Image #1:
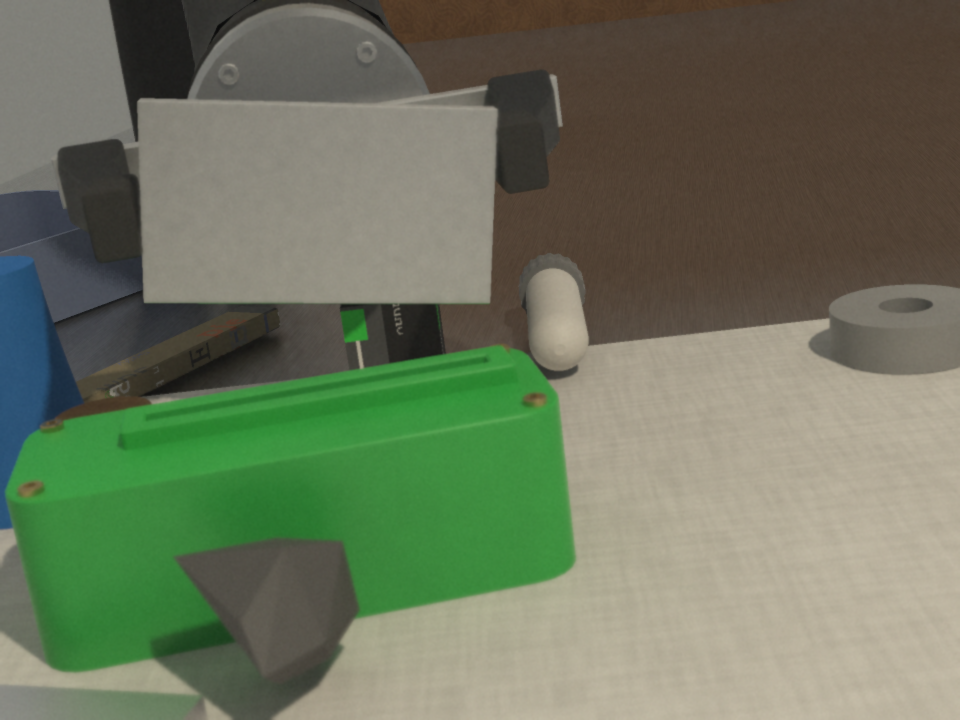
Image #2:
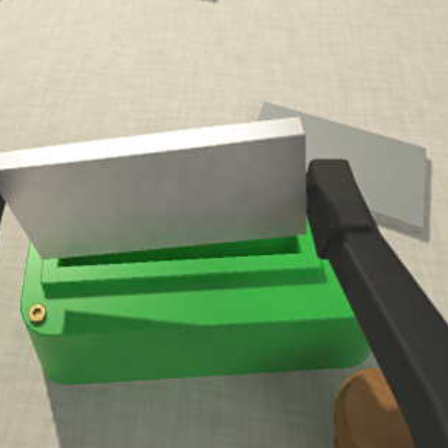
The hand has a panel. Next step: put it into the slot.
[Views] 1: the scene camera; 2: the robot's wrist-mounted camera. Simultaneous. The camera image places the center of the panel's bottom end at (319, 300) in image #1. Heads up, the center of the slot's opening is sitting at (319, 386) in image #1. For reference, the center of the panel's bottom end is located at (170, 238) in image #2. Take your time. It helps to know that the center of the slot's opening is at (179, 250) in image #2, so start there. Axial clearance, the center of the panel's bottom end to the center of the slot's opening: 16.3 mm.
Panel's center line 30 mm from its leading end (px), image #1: (320, 154)
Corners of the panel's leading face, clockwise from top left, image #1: (146, 297), (486, 298), (489, 304), (143, 303)
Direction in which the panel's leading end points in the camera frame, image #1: [-0.04, 0.96, 0.28]
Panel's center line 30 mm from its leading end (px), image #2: (149, 171)
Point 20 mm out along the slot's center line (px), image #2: (180, 211)
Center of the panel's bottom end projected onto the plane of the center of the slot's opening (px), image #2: (170, 269)
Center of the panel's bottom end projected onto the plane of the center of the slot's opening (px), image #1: (331, 375)
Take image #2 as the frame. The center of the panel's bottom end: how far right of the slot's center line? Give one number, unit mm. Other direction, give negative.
-2.6
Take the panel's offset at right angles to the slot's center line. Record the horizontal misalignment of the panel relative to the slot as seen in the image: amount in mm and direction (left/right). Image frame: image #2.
2.6 mm left
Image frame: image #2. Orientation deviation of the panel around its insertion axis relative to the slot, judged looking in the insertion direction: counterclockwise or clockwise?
clockwise
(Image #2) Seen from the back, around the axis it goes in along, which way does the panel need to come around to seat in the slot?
Counterclockwise
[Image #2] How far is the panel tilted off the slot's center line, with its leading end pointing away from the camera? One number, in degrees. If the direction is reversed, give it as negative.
1
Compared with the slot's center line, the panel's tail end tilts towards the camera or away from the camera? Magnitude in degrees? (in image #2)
Towards, 1°
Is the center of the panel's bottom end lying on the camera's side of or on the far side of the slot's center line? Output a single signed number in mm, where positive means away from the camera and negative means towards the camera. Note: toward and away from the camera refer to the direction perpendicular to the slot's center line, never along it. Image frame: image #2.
-5.8
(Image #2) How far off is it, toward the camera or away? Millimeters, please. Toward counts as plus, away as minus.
+5.8 mm
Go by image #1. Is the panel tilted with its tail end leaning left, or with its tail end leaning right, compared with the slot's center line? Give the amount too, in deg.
Right, 9°
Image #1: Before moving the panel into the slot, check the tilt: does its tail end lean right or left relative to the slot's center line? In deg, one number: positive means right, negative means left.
9
